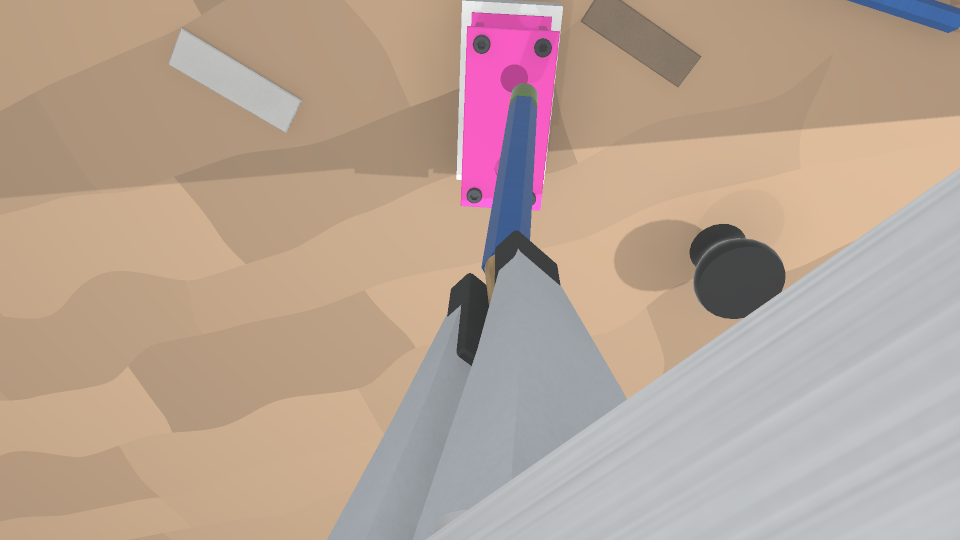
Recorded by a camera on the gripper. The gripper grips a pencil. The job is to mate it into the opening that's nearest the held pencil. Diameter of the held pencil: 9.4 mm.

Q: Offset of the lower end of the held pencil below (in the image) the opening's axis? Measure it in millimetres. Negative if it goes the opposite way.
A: 3.0
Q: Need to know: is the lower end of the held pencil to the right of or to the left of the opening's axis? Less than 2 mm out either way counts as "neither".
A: right
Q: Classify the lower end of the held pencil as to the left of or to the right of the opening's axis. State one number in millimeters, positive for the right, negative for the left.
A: 3.4
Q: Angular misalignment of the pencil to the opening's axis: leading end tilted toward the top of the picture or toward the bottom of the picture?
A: up
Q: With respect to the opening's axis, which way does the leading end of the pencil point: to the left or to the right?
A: right
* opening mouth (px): [514, 78]
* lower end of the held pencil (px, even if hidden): [524, 95]
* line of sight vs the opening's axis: 12°
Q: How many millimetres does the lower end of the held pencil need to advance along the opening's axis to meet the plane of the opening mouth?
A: Unclear from nearly end-on: about 3 to 27 mm. A side view would help.
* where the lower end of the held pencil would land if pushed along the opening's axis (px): [523, 87]
